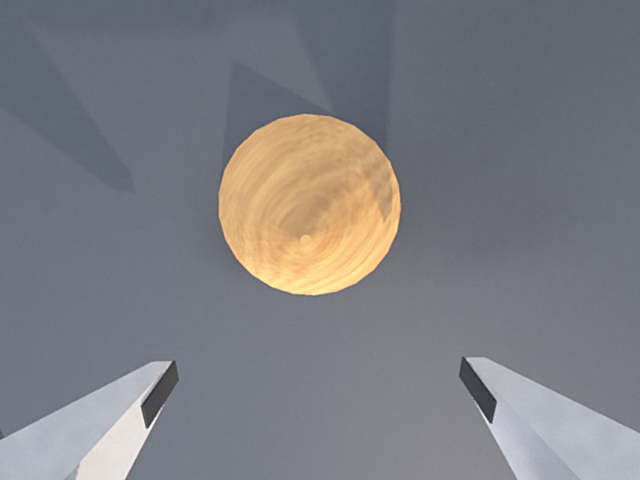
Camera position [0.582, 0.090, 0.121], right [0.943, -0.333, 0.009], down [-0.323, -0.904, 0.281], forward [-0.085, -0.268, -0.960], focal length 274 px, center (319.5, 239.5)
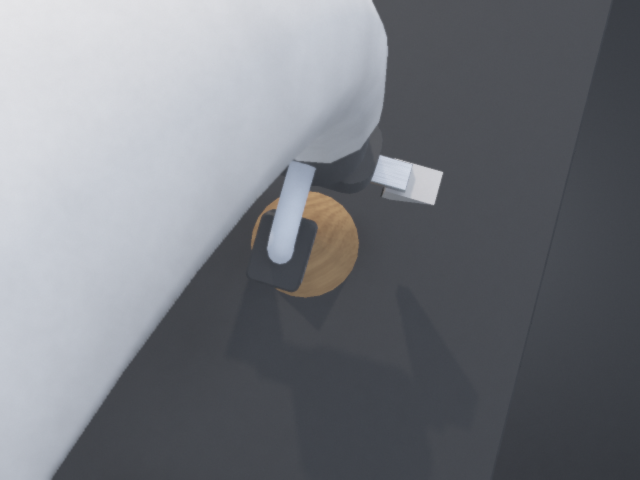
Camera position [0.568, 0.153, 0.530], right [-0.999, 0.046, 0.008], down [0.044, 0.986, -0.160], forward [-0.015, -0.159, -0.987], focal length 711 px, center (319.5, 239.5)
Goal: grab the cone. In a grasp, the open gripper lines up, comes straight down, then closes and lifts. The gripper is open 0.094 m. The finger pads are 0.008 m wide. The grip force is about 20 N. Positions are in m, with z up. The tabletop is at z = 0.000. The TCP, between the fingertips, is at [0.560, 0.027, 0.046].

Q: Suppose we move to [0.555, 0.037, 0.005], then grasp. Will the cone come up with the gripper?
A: No

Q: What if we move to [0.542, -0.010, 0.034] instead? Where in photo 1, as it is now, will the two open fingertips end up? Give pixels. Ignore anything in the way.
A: [193, 432] and [420, 429]
